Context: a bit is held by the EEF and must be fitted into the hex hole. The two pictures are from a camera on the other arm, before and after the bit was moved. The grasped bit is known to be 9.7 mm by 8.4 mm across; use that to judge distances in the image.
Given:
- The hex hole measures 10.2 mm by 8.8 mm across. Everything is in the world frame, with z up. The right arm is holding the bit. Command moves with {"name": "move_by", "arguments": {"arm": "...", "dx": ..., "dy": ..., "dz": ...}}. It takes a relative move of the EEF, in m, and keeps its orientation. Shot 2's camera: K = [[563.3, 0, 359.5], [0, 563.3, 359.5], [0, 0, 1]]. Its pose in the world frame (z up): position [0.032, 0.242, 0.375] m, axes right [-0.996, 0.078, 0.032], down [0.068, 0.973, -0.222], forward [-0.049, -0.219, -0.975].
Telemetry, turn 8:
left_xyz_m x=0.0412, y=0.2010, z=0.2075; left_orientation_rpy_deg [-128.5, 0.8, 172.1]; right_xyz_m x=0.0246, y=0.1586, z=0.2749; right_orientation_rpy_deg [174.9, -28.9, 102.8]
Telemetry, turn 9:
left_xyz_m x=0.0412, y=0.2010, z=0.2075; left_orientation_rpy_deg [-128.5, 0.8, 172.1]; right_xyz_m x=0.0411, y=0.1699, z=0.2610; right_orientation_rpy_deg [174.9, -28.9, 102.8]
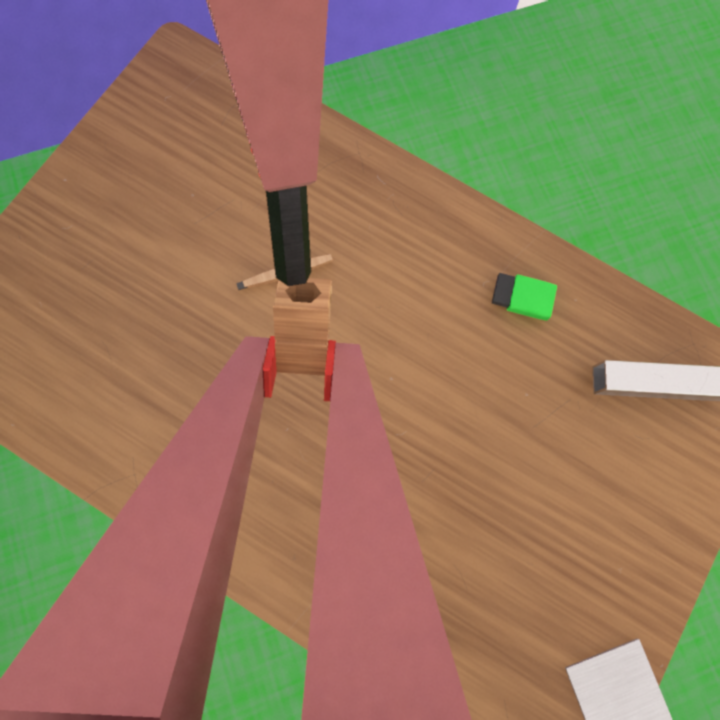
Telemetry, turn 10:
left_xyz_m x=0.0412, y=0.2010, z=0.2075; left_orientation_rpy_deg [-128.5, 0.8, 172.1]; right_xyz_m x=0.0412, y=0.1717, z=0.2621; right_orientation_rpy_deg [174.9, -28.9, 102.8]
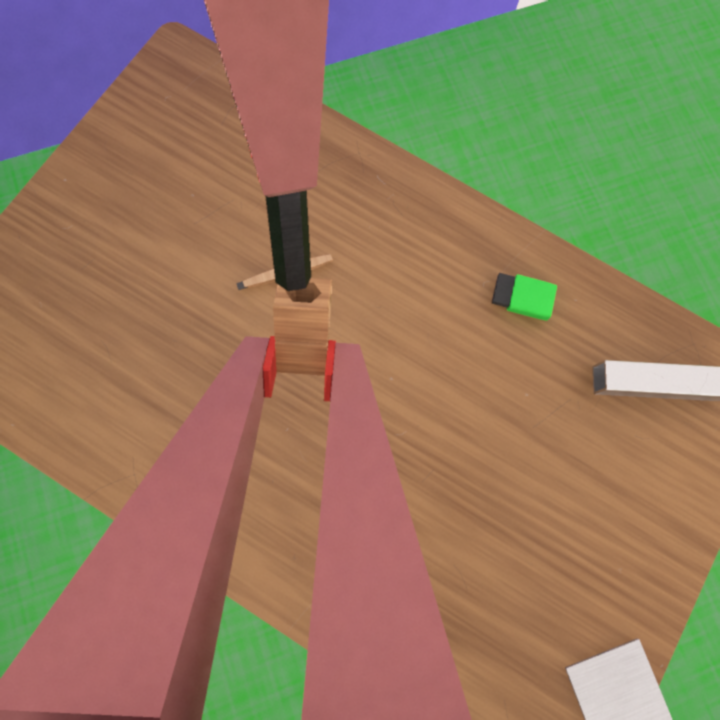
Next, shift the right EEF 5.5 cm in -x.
{"name": "move_by", "arguments": {"arm": "right", "dx": -0.0550, "dy": 0.0000, "dz": 0.0000}}
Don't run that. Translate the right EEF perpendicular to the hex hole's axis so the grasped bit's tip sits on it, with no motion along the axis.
{"name": "move_by", "arguments": {"arm": "right", "dx": -0.0026, "dy": -0.0029, "dz": -0.0020}}
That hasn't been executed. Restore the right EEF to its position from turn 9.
{"name": "move_by", "arguments": {"arm": "right", "dx": -0.0001, "dy": -0.0018, "dz": -0.0011}}
